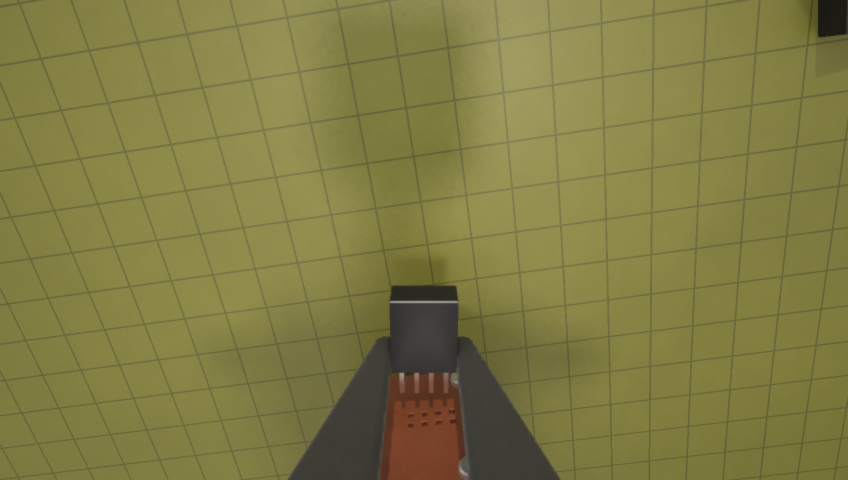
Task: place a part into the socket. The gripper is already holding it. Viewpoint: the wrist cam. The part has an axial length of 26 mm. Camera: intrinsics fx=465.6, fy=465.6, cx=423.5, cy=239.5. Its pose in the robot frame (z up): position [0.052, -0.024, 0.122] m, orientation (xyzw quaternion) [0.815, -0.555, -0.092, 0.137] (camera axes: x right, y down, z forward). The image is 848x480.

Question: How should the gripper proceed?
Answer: Tilt the part's tail end 7 deg left and 3 deg away from the camera, pivoting on its leading end. Shift the part 0.7 mm right. Then guide it straight in.
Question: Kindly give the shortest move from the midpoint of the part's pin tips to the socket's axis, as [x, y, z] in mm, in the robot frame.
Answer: [0.4, -0.7, 0.0]
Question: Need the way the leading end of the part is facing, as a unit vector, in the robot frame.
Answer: [-0.93, -0.37, -0.04]
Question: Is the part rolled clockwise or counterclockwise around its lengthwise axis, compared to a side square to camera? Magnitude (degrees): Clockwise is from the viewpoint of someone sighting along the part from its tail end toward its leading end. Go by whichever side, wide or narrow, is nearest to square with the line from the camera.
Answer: 0 deg
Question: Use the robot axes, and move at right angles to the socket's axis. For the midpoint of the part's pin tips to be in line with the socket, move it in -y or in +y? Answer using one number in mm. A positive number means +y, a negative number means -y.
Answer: -0.7
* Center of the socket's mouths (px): (431, 417)
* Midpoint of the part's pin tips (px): (423, 386)
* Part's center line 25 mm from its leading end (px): (423, 295)
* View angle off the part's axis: 51 deg
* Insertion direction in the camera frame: [0.12, 0.94, 0.32]
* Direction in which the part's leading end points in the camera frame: [0.00, 0.93, 0.36]
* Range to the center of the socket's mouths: 12.5 cm
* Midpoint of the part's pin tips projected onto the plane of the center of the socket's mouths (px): (428, 418)
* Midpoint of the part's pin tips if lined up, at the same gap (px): (427, 386)
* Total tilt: 7 deg
